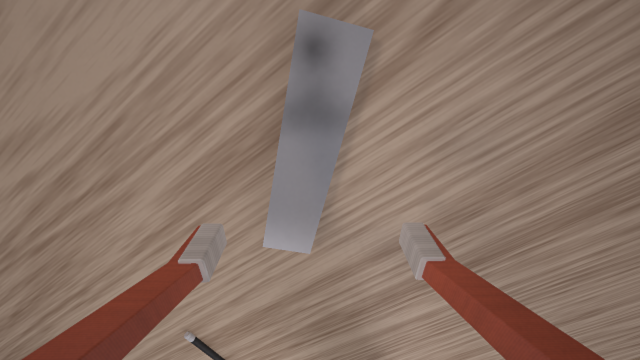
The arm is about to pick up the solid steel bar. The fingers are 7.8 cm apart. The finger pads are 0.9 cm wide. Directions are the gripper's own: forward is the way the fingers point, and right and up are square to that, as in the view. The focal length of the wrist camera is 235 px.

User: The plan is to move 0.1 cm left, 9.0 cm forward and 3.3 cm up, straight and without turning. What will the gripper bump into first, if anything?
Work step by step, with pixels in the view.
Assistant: Path of the gripper's tip: [313, 233] to [312, 112]
Height above the table: 8.4 cm to -0.6 cm
After 9.0 cm, a finger hits the table at [378, 125].
Answer: The table
